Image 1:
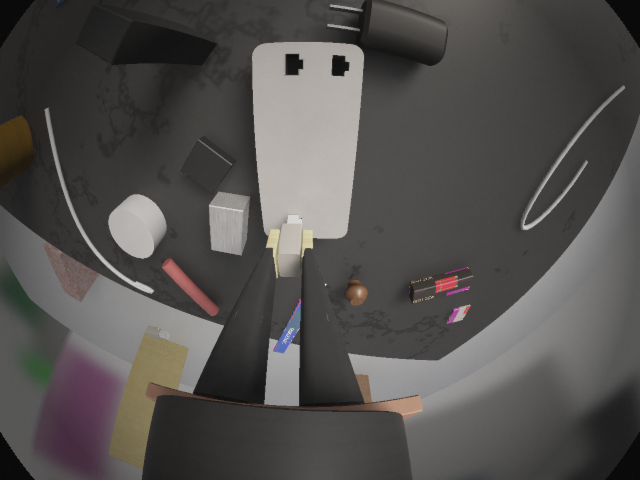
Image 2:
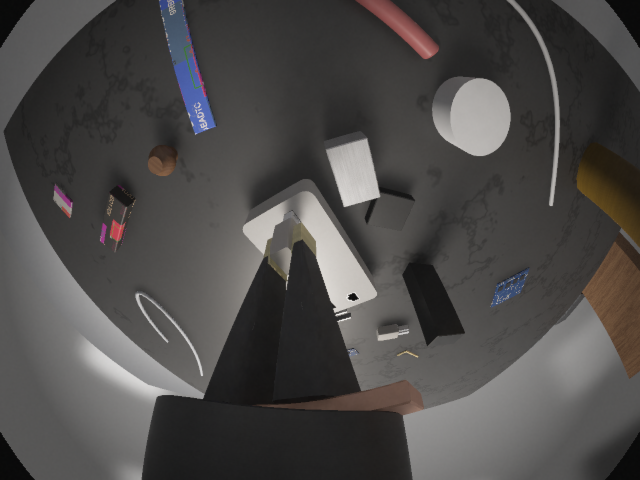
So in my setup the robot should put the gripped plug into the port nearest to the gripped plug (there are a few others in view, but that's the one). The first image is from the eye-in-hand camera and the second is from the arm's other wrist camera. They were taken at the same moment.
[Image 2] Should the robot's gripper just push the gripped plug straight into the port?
Yes. It's lined up and straight, so push it straight in.
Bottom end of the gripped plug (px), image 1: (293, 221)
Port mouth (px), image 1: (293, 221)
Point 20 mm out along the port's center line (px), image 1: (291, 239)
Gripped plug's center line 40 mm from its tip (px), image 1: (289, 263)
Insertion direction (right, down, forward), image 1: [-0.03, -0.61, 0.79]
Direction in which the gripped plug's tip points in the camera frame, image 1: [-0.04, -0.62, 0.78]
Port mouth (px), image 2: (293, 218)
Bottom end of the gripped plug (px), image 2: (293, 218)
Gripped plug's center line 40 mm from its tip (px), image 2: (287, 259)
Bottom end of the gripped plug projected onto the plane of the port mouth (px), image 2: (293, 218)
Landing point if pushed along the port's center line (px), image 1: (293, 221)

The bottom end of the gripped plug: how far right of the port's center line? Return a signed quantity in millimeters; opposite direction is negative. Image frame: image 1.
0.0
